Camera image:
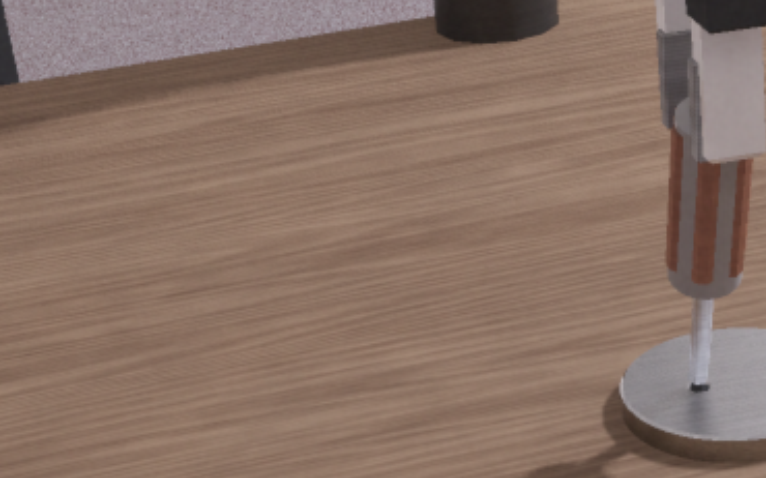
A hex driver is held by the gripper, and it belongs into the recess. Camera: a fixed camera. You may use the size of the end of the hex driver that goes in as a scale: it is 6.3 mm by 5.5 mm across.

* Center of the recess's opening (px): (698, 386)
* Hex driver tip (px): (697, 379)
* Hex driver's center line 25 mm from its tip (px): (701, 321)
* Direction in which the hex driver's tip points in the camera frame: [0.00, 0.69, 0.73]
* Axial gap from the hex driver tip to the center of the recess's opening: 2.9 mm
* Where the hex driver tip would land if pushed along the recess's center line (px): (698, 387)
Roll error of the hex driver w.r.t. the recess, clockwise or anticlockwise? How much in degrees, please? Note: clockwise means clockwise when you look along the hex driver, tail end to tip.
Hard to tell from this view: probably between 17 deg clockwise and 31 deg anticlockwise. A closer look or another angle would help.
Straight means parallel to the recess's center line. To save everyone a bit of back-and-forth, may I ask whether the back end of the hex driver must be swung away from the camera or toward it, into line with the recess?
Away
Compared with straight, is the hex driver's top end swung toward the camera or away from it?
The top end is swung toward the camera.
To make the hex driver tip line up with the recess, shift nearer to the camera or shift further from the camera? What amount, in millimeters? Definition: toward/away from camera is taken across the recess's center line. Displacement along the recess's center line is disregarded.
Further, 0.2 mm
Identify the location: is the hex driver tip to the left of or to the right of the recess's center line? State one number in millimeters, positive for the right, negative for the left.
-0.2
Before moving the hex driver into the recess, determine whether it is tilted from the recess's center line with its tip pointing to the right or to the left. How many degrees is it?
Left, 4 deg
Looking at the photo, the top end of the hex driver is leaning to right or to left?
right
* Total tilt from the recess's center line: 17 deg
